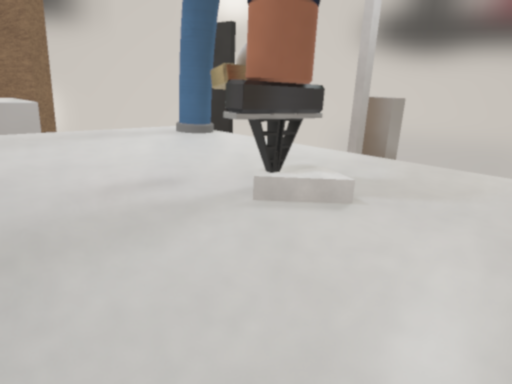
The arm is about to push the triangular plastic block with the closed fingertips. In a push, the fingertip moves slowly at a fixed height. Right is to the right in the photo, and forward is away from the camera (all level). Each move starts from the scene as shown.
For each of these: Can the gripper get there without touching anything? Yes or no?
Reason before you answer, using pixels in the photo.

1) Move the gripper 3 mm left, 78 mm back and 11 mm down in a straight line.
Path of the gripper's tip: (273, 171) to (273, 200)
Height above the table: 14 mm to 3 mm
After 46 mm, a finger hits the triangular plastic block at (281, 172).
Answer: No

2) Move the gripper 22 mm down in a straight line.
Path of the gripper's tip: (273, 171) to (271, 189)
Height above the table: 14 mm to -8 mm
After 15 mm, a finger hits the table at (271, 182).
Answer: No

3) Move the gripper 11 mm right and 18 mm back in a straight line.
Path of the gripper's tip: (273, 171) to (283, 175)
Height above the table: 14 mm to 14 mm
Nothing is in the way.
Answer: Yes

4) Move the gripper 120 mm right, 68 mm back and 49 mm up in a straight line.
Path of the gripper's tip: (273, 171) to (405, 143)
Height above the table: 14 mm to 63 mm
Nothing is in the way.
Answer: Yes

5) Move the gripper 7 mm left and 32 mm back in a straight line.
Path of the gripper's tip: (273, 171) to (267, 177)
Height above the table: 14 mm to 14 mm
Nothing is in the way.
Answer: Yes
